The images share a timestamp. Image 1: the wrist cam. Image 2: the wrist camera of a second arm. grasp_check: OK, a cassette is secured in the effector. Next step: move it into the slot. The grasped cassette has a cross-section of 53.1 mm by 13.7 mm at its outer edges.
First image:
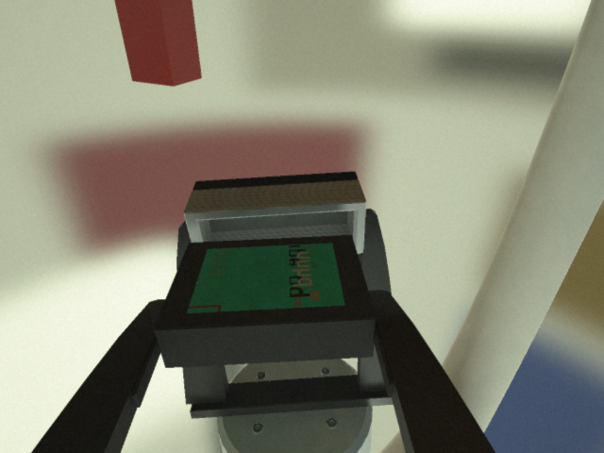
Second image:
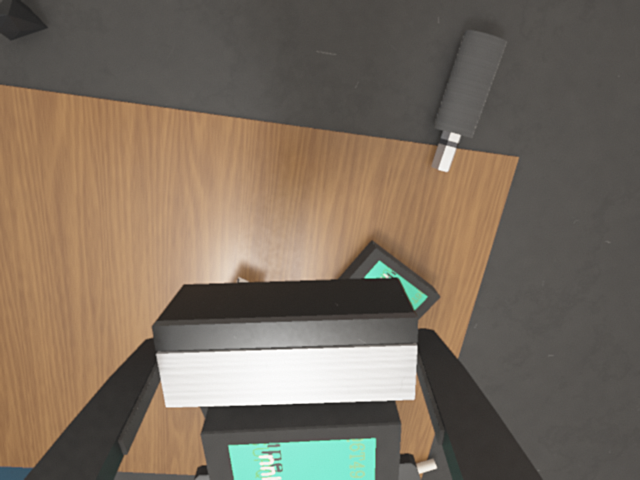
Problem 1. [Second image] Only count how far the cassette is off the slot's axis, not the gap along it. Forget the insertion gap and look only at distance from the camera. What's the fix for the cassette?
Move it away from the camera.
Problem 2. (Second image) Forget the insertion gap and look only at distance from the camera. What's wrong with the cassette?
Too close to the camera.
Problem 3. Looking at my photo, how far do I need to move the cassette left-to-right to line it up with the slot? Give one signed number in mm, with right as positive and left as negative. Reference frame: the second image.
-1.9 mm
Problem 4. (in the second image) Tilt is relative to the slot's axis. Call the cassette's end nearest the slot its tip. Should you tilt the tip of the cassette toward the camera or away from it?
away
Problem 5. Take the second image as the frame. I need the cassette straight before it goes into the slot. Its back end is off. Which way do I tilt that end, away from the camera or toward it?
Toward the camera.
